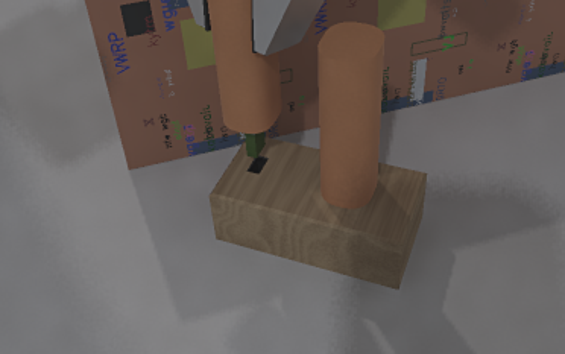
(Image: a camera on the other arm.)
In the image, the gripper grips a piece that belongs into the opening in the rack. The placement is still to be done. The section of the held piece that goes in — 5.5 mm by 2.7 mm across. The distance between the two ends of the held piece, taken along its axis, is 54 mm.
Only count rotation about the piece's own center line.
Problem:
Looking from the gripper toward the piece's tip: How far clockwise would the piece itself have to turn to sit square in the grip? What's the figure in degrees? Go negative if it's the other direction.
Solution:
24
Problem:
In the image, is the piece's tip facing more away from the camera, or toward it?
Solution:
away
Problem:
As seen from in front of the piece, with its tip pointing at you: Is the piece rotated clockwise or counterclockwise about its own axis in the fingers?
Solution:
clockwise
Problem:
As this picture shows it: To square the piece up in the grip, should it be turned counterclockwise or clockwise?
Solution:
clockwise
